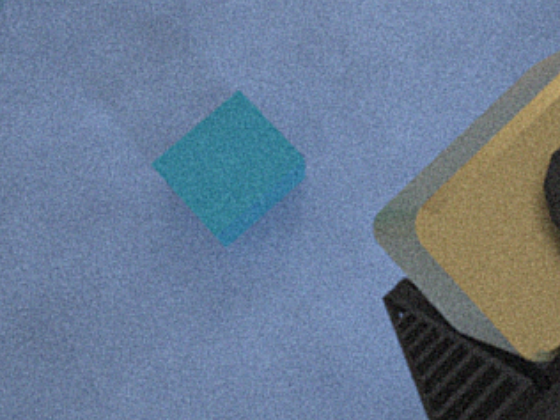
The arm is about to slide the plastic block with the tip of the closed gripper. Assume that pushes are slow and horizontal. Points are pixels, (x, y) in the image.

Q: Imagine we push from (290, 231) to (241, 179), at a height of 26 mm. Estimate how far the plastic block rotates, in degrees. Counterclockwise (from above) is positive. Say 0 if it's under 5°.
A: 0
